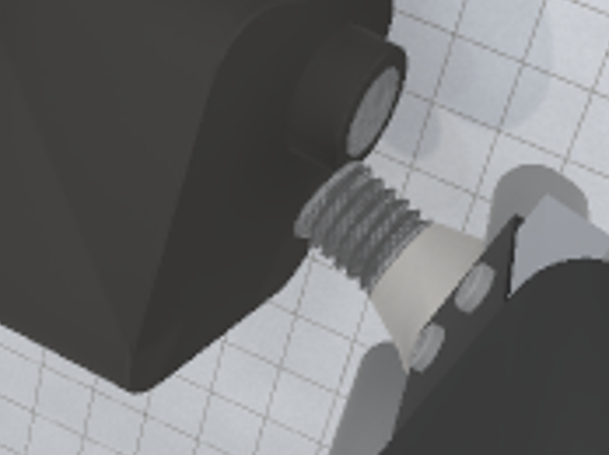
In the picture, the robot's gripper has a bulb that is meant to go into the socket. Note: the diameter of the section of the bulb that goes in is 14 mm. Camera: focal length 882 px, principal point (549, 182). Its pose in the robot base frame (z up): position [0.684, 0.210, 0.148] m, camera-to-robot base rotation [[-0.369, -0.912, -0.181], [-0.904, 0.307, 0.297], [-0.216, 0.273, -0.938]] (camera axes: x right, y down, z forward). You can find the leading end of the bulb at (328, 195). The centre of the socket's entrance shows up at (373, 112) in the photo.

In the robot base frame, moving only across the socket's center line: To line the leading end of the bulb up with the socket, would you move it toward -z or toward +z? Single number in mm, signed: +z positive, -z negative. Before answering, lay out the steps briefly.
Move toward the bottom of the picture ≈ -13.7 mm, along [-0.64, 0.65, 0.40]
Move further from the camera ≈ 6.6 mm, along [-0.28, 0.29, -0.91]
z: -13.7 × 0.4 + 6.6 × -0.91 = -11.5 mm
Answer: -11.5
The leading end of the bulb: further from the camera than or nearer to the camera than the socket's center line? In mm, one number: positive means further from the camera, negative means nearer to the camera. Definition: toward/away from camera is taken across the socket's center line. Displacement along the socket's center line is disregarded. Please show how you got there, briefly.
Leading end at (328, 195), socket at (373, 112)
Gap along the axis ≈ 1.6 mm
Pushed straight in, it lands at (317, 190)
Its miss has a component of 13.8 px nearer to the camera
Scale that way ≈ 2.08 px/mm
Offset = 13.8 / 2.08 = 6.6 mm
Answer: -6.6
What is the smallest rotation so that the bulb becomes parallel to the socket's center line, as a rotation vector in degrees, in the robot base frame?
[3, -3, 13]
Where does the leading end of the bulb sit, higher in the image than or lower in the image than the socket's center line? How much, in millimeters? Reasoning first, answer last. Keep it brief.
Leading end at (328, 195), socket at (373, 112)
Gap along the axis ≈ 1.6 mm
Pushed straight in, it lands at (317, 190)
Its miss has a component of 95.1 px toward the bottom of the picture
Scale that way ≈ 6.95 px/mm
Offset = 95.1 / 6.95 = 13.7 mm
Answer: 13.7 mm lower
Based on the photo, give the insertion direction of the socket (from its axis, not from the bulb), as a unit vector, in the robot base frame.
[0.71, 0.70, 0.00]
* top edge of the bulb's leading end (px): (359, 159)
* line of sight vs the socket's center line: 73 degrees
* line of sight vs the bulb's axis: 77 degrees
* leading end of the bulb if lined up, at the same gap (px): (383, 116)
